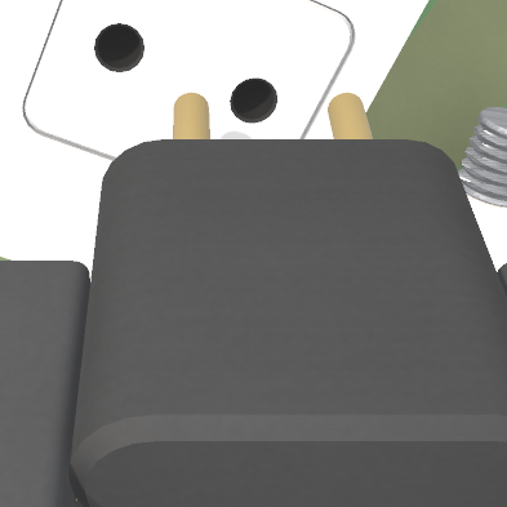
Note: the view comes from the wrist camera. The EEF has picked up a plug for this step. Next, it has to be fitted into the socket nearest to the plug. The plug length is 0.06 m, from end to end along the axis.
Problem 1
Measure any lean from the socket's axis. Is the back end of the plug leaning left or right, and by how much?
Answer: Left, 7°
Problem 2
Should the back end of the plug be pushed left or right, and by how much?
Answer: Right, 7°
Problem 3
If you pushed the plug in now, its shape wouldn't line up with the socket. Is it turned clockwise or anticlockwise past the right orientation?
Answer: It's turned anticlockwise past it.
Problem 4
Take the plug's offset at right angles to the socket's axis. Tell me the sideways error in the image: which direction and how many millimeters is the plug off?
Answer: Right, 8.2 mm
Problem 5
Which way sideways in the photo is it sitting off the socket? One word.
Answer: right
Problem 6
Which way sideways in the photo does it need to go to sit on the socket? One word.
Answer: left
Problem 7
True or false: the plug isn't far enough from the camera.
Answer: False
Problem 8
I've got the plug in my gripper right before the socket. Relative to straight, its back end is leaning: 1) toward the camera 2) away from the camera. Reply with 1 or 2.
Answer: 2
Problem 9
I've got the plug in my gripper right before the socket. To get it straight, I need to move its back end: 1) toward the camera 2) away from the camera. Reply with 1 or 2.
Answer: 1
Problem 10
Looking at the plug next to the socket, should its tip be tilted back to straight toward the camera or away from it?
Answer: Its tip should be tilted back away from the camera.
